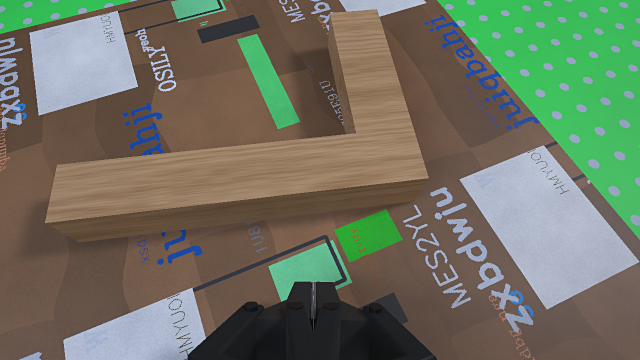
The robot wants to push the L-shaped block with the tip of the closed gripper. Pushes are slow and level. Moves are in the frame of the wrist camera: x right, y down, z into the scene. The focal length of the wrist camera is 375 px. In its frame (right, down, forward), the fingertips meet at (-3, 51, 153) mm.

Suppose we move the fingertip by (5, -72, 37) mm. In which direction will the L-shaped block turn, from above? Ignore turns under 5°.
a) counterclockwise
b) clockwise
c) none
a

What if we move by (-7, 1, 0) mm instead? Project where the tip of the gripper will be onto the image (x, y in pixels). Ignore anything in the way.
(295, 308)

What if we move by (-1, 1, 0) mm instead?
(312, 306)
